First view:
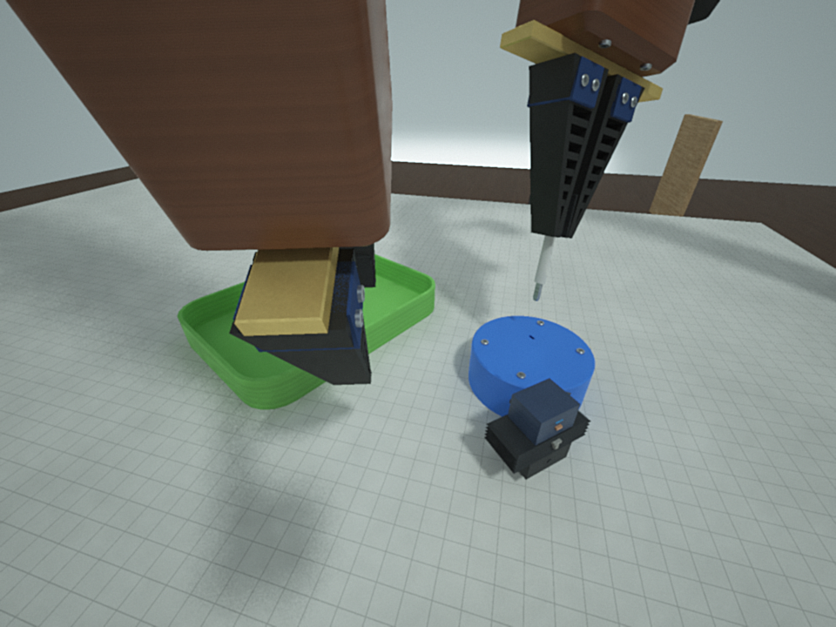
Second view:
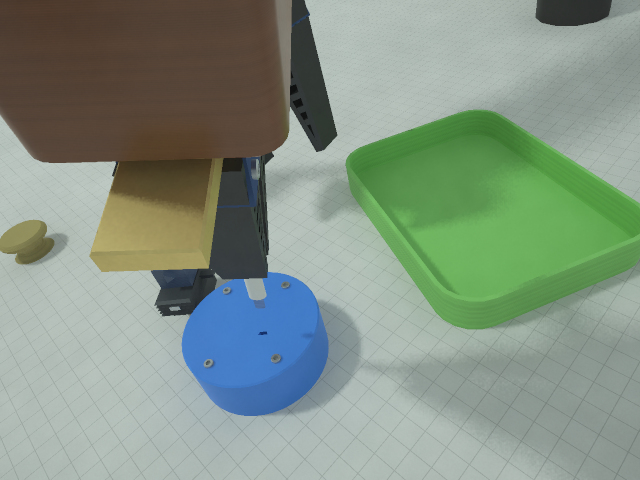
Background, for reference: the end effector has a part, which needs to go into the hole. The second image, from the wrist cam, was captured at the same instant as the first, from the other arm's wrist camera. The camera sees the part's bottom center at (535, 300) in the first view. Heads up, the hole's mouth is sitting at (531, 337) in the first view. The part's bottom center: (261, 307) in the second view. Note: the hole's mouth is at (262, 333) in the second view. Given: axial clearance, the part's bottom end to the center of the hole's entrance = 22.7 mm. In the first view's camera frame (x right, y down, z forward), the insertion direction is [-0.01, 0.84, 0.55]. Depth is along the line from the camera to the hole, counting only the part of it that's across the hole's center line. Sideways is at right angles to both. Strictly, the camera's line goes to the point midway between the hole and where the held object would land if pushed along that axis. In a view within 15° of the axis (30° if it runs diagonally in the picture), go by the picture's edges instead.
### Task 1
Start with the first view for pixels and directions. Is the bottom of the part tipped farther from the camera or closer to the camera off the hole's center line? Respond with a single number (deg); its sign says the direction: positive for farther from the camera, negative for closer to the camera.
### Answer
-16
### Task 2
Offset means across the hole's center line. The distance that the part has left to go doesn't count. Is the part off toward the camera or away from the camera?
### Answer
away from the camera
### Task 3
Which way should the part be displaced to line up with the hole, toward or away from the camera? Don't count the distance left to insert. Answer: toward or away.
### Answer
toward
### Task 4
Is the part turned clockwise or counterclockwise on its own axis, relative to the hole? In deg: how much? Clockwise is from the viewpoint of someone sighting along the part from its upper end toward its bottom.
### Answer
Can't tell exactly from this view: somewhere between 10° clockwise and 22° counterclockwise. I'd look again from closer, or from another side.
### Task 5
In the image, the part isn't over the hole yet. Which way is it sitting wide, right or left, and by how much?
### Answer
Left, 3 mm
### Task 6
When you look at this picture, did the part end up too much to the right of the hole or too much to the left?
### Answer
left
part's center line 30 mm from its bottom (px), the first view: (546, 251)
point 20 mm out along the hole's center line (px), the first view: (537, 310)
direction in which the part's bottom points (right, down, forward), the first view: [-0.12, 0.94, 0.32]
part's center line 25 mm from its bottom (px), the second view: (253, 279)
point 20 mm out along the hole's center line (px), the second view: (251, 307)
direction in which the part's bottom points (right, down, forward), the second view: [0.01, 0.57, 0.82]
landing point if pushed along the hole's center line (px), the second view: (274, 337)
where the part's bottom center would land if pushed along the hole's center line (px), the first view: (528, 331)
